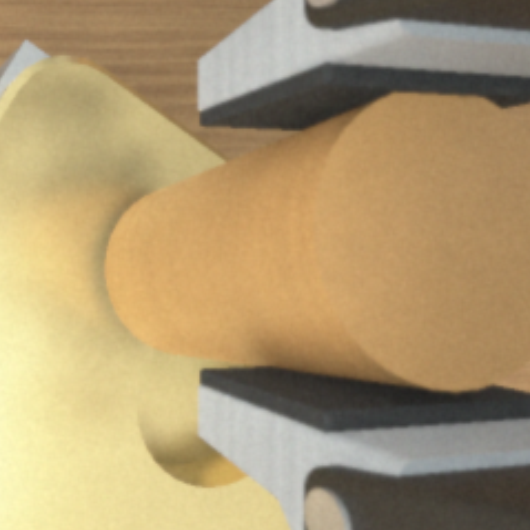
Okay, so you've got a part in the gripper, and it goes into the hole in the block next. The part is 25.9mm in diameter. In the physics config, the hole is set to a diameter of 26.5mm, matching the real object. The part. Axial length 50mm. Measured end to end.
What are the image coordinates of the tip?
(185, 270)

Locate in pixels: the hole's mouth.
(214, 405)

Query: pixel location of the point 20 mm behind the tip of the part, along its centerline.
(256, 261)

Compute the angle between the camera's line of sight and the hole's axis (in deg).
31

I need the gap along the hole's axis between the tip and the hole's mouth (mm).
4

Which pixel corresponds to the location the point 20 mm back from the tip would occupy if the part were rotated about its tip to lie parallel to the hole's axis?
(258, 275)

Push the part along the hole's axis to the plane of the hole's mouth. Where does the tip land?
(173, 269)

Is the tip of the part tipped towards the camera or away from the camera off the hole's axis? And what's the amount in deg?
2° away

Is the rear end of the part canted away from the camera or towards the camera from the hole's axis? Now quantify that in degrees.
2° towards

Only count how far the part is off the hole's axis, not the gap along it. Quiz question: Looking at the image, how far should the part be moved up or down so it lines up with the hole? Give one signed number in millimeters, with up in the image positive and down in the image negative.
-19 mm

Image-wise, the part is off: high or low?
High

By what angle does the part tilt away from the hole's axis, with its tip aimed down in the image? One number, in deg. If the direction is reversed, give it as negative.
5

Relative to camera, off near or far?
Near

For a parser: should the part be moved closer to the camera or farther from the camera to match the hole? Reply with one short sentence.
It should be moved farther from the camera.

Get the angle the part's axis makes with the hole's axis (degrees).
5
